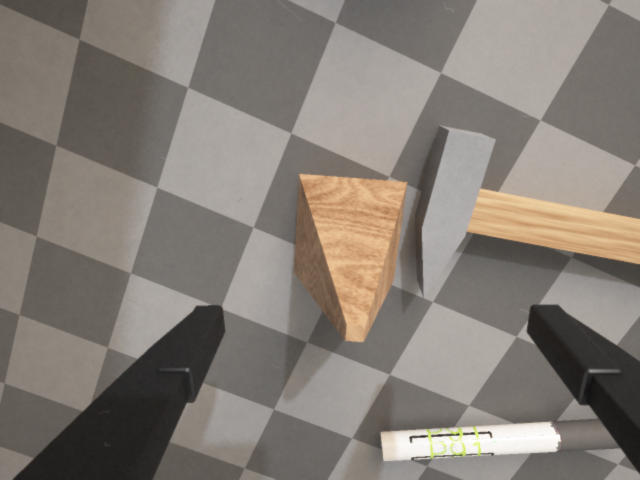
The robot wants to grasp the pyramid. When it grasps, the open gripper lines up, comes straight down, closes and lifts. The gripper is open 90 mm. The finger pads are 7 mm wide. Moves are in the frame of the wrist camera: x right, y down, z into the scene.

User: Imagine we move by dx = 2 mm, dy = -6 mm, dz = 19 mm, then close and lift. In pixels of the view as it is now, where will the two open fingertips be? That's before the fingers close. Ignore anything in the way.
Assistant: (243, 291) and (508, 290)

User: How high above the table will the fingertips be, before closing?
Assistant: 80 mm

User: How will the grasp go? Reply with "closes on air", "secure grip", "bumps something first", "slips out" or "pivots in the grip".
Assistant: secure grip
